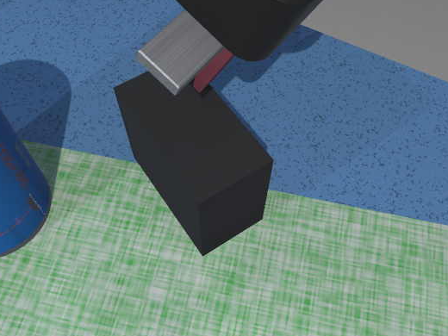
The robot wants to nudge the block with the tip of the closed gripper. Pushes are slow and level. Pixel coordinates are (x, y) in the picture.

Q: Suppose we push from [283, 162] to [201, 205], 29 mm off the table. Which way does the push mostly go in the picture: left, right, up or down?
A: left

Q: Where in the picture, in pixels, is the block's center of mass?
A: [193, 158]

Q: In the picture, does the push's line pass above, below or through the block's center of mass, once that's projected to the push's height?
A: Below it

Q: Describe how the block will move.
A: It slides, and turns clockwise by about 40° (seen from above).
